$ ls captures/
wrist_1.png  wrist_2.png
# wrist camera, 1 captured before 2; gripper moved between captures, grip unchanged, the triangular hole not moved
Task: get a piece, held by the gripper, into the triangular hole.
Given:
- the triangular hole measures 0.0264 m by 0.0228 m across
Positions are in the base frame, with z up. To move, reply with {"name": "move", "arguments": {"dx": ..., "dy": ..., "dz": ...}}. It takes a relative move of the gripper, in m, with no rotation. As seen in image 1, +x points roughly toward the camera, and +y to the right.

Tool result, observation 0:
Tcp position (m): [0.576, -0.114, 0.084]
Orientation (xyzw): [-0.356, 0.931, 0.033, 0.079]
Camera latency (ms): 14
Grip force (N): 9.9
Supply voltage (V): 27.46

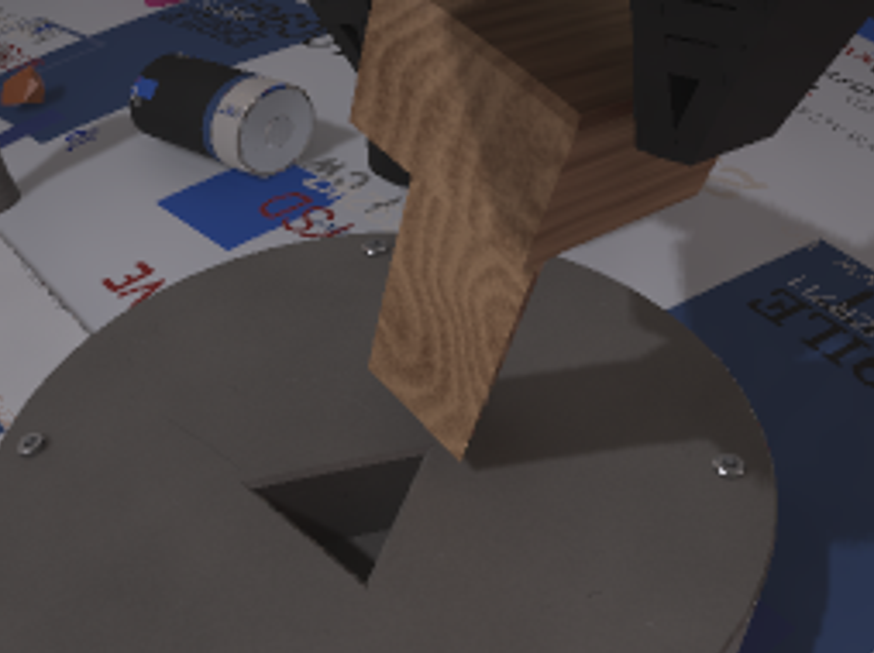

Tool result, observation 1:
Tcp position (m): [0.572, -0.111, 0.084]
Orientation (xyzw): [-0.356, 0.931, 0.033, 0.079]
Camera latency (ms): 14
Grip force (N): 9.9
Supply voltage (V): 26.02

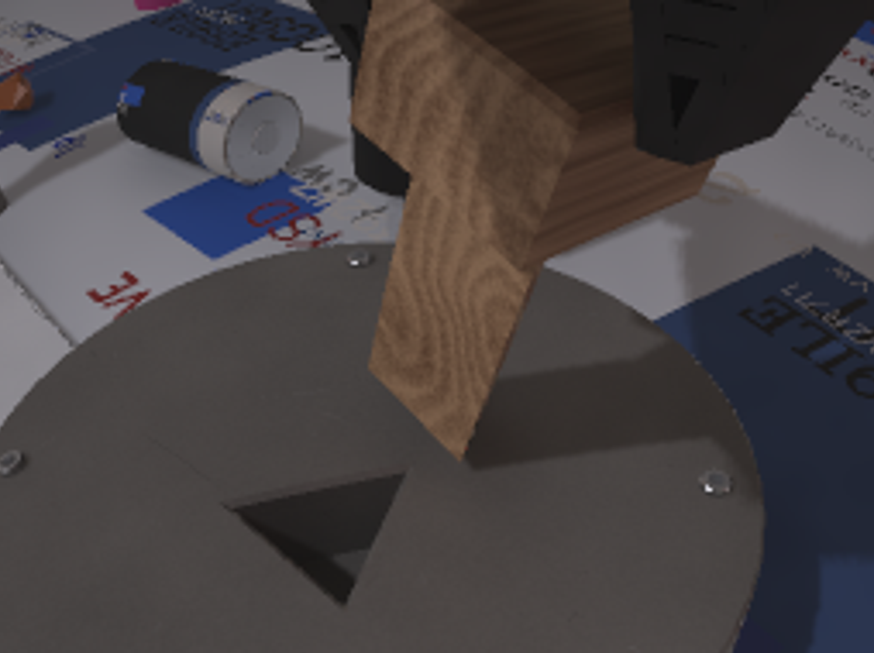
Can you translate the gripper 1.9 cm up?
{"name": "move", "arguments": {"dx": 0.000, "dy": 0.000, "dz": 0.019}}
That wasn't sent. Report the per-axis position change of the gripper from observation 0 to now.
[-0.004, 0.003, 0.000]
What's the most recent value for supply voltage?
26.02 V
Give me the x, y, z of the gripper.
[0.572, -0.111, 0.084]
